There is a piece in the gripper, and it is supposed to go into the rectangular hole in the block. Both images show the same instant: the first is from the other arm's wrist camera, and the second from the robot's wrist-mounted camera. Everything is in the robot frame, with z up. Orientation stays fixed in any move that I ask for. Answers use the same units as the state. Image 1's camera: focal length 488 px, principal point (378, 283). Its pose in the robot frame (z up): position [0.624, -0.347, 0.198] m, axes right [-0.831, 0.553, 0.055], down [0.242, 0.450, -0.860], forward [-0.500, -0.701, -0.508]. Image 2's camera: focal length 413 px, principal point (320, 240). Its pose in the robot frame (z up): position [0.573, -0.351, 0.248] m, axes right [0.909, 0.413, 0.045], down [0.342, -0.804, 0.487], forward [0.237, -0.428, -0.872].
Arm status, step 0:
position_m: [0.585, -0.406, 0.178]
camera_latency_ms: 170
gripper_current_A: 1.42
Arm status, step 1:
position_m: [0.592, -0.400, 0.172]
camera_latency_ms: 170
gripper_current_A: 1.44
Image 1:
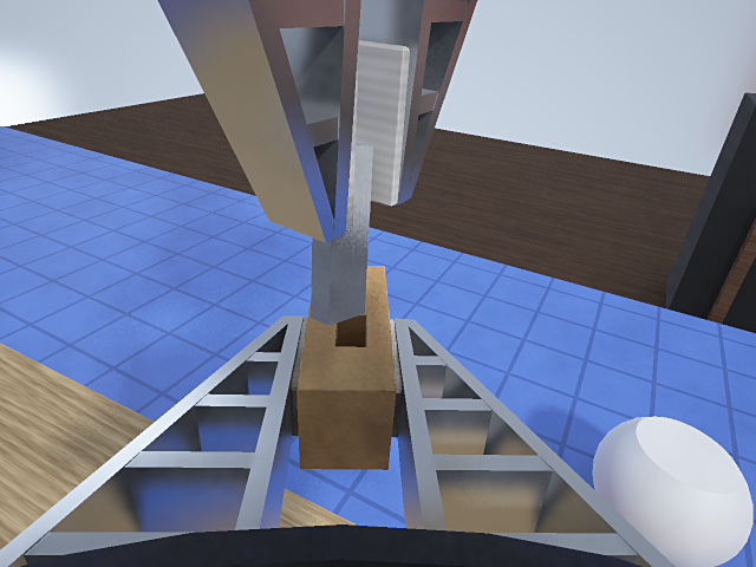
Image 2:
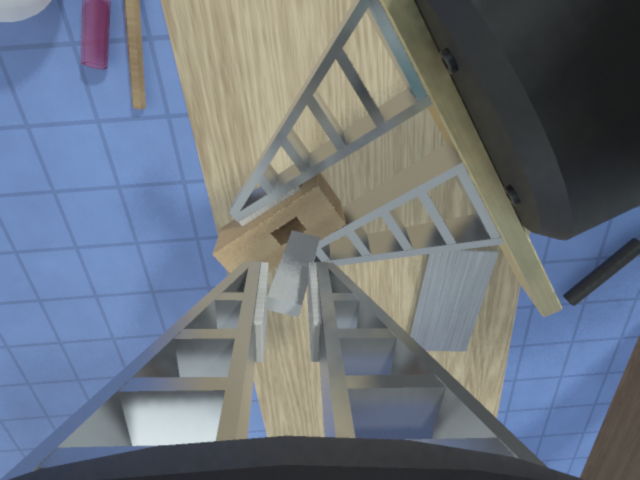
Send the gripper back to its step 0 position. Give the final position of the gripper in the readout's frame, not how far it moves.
[0.585, -0.406, 0.178]

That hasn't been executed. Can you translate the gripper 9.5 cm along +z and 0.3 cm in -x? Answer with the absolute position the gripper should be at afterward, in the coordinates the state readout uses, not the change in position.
[0.589, -0.400, 0.267]

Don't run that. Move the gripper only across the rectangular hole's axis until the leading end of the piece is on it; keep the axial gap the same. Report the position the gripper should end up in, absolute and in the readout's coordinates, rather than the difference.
[0.588, -0.402, 0.172]
